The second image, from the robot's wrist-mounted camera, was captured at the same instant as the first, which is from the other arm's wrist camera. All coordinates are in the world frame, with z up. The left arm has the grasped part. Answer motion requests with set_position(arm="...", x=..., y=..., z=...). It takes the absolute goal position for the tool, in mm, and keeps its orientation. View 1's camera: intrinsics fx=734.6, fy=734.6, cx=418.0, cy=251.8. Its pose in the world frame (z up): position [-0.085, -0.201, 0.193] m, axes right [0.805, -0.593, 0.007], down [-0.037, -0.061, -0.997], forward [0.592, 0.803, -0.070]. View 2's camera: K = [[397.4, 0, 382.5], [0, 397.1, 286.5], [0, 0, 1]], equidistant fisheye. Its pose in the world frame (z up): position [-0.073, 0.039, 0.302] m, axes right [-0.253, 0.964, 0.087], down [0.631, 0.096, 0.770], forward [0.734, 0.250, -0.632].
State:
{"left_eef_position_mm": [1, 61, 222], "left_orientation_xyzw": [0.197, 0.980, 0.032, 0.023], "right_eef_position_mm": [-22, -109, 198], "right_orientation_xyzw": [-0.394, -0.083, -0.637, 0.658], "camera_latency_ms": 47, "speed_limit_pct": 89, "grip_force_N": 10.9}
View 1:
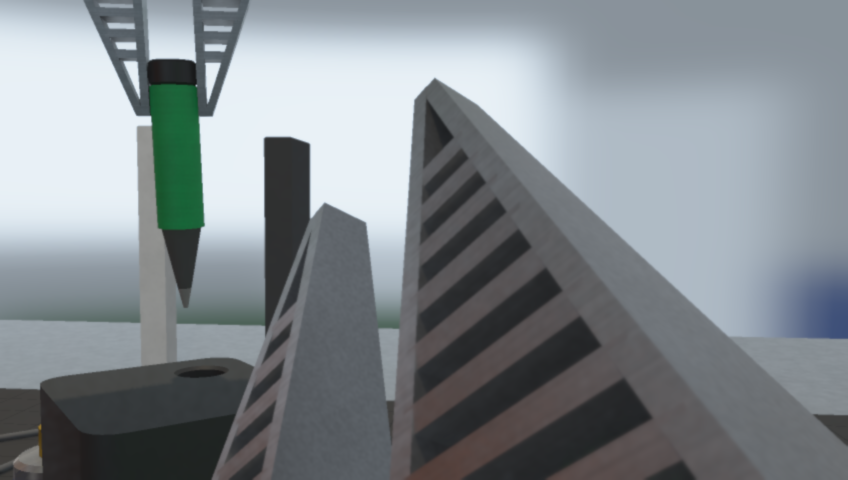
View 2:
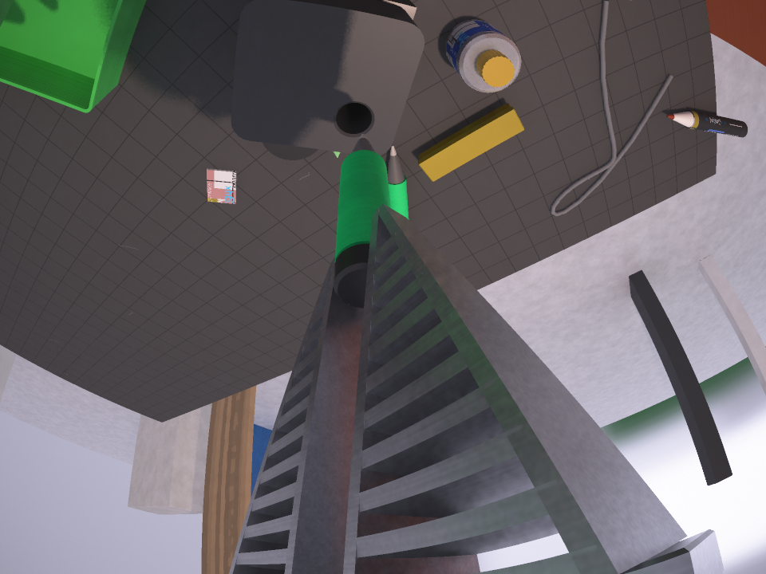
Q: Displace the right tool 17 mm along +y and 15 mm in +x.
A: set_position(arm="right", x=-7, y=-92, z=198)
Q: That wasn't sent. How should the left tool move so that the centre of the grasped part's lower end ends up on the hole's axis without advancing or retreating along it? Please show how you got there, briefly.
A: Now at [1, 61, 222]
Move by [5, -2, 0]
x: 1 + 5 = 6
y: 61 - 2 = 59
z: 222 + 0 = 222
Final answer: set_position(arm="left", x=6, y=59, z=222)
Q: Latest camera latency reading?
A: 47 ms
